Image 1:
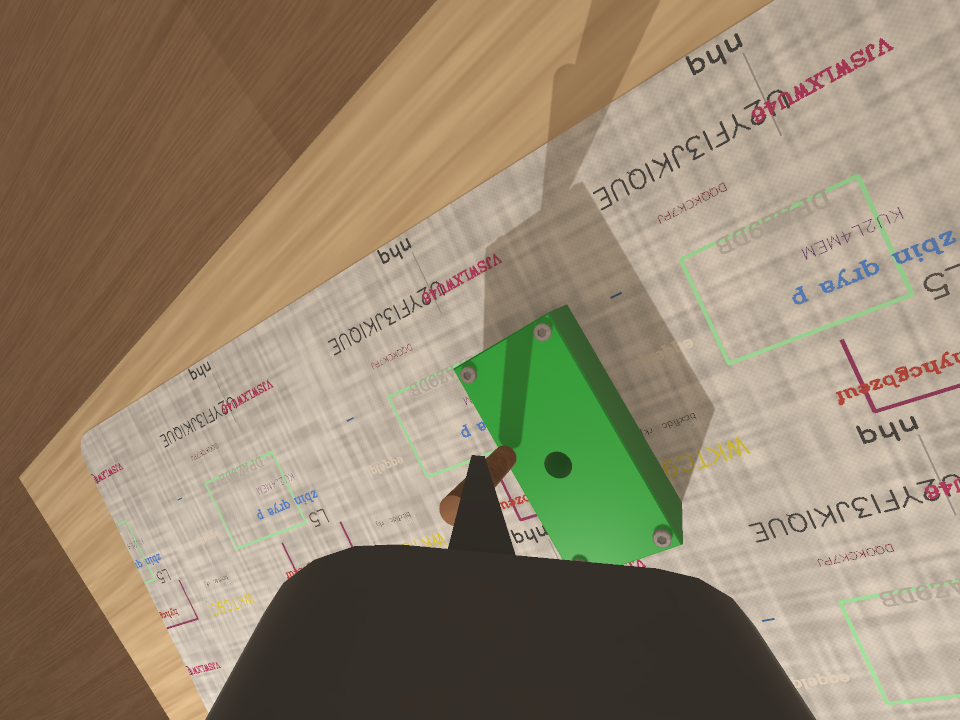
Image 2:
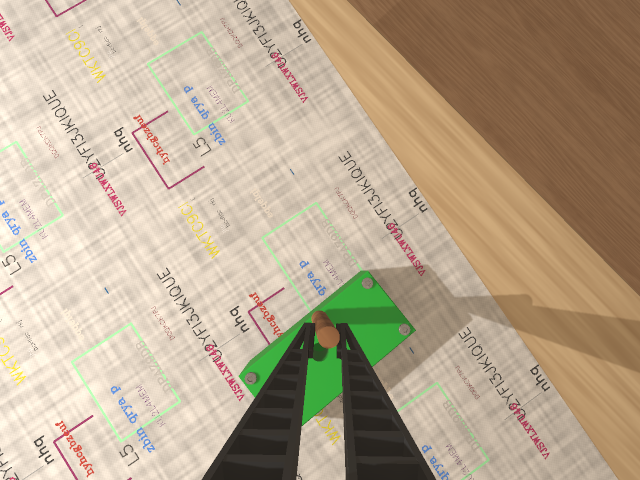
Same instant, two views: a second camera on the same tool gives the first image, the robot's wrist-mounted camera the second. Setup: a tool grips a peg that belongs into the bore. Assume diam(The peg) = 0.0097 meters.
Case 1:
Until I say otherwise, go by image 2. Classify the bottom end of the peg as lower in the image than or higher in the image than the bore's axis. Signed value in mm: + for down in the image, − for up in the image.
-21
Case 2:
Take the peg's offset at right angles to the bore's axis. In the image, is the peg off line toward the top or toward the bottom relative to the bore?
Toward the top
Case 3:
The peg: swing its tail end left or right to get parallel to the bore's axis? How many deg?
left, 4°
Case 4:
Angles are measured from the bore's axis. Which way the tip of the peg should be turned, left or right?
It should be turned to the right.
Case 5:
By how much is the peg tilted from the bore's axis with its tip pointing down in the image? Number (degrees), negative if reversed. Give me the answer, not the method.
-1
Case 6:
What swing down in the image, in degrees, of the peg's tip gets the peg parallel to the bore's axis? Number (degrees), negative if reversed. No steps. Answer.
1
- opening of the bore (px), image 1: (558, 465)
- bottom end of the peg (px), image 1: (505, 457)
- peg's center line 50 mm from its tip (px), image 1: (459, 505)
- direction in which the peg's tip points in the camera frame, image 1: [0.33, -0.12, 0.94]
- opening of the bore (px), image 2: (319, 352)
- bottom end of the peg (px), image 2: (319, 318)
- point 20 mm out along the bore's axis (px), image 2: (319, 360)
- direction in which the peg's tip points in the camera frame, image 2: [-0.10, 0.06, 0.99]
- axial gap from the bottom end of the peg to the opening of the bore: 5 mm
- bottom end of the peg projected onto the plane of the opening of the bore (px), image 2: (319, 317)
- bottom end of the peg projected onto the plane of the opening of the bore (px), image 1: (508, 452)
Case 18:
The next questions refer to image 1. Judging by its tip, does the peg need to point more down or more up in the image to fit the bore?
up
